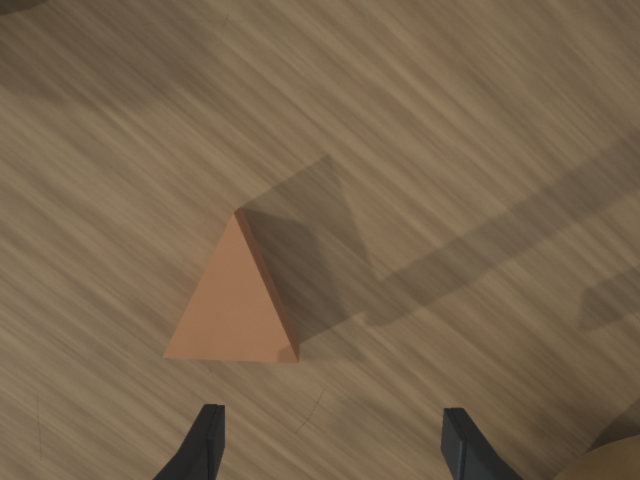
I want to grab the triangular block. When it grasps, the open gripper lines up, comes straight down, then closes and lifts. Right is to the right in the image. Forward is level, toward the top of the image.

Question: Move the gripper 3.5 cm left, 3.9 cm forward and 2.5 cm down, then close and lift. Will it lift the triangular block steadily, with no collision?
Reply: Yes
